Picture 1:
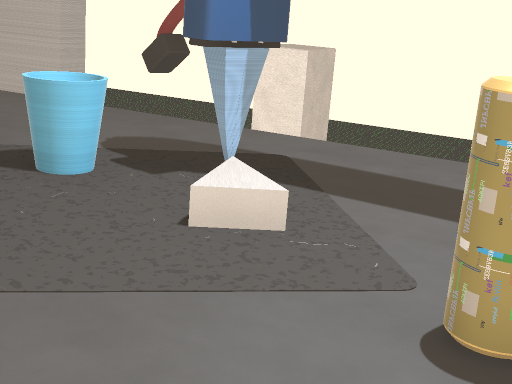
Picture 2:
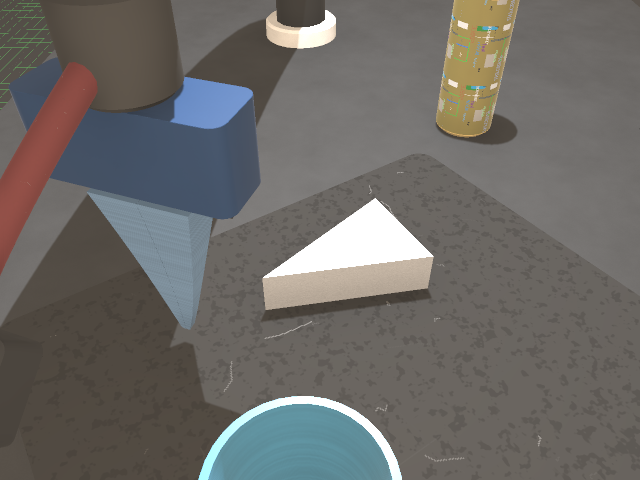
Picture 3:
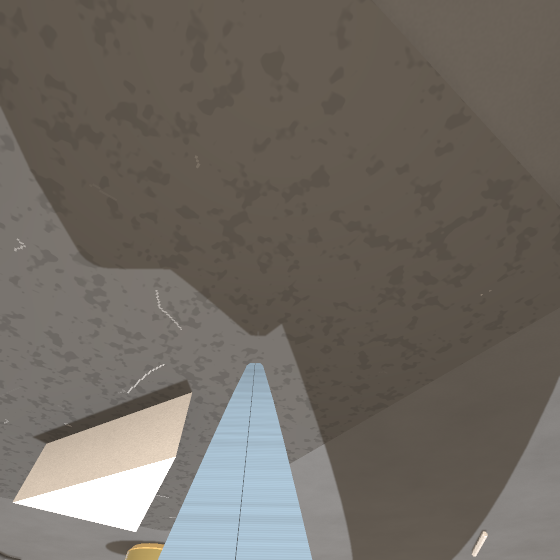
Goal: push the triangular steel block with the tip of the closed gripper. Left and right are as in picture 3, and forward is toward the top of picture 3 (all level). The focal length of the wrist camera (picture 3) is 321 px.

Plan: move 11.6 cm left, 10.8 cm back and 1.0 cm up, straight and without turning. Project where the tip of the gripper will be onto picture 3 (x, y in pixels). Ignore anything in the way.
[62, 497]

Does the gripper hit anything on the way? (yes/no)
yes

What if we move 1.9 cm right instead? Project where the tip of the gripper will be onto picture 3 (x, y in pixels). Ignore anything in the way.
[304, 367]
